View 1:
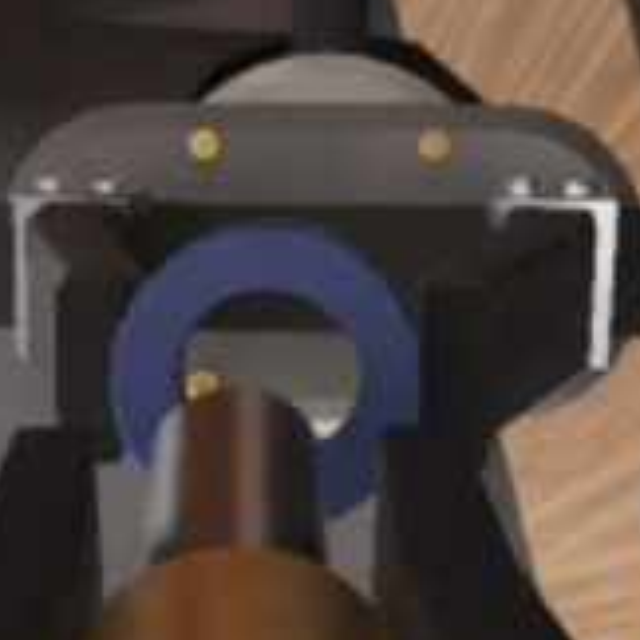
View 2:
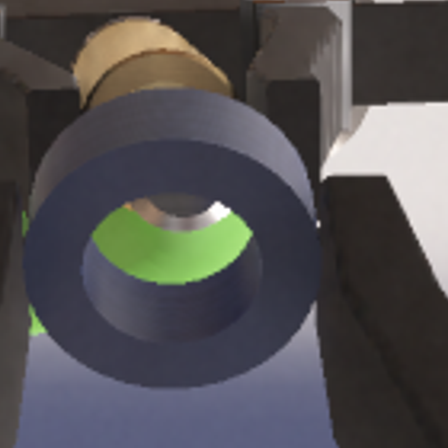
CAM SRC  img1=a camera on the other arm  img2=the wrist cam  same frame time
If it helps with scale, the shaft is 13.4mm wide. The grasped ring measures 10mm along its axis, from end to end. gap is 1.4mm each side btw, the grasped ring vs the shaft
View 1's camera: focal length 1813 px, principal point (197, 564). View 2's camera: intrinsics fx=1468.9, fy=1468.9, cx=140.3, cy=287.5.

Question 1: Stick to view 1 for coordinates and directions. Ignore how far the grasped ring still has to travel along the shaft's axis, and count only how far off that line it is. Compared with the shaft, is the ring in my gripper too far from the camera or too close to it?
It's too far from the camera.
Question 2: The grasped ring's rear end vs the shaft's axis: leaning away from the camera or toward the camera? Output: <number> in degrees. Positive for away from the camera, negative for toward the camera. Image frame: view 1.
+20
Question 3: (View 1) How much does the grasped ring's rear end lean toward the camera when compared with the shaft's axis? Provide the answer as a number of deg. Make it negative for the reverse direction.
-20
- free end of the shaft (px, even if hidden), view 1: (236, 448)
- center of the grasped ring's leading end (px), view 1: (265, 384)
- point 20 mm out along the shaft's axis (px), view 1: (235, 333)
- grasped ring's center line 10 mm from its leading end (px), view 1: (272, 367)
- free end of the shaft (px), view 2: (184, 173)
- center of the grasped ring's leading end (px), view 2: (171, 213)
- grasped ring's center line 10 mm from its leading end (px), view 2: (172, 270)
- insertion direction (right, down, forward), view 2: [-0.06, -0.24, 0.97]
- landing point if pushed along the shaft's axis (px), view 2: (160, 188)
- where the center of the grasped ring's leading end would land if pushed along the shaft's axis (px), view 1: (268, 464)
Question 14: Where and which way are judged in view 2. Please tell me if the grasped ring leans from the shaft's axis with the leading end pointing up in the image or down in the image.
up
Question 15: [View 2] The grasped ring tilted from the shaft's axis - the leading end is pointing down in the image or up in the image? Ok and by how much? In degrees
20° up
